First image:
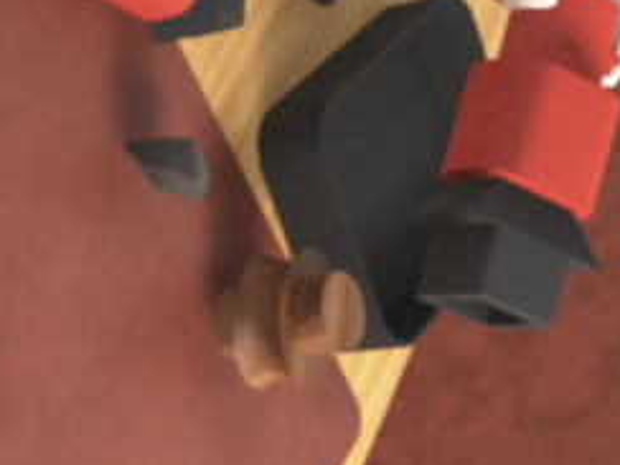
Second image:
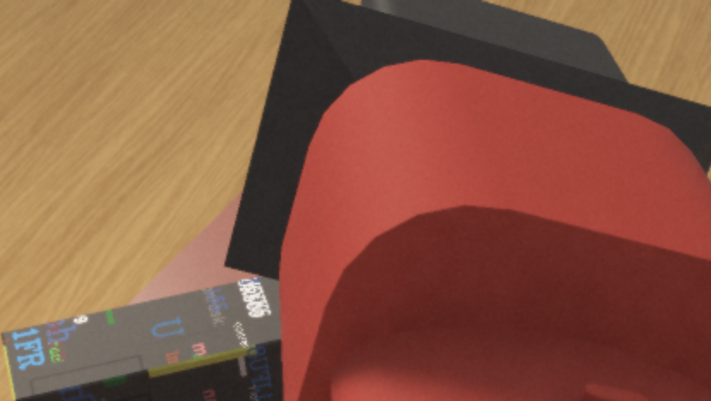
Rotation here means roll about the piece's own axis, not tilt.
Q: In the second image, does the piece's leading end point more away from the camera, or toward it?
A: away
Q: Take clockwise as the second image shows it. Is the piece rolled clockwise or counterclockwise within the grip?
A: clockwise
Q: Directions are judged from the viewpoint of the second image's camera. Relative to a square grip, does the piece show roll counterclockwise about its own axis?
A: no
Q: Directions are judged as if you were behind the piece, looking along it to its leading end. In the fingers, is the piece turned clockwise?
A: yes
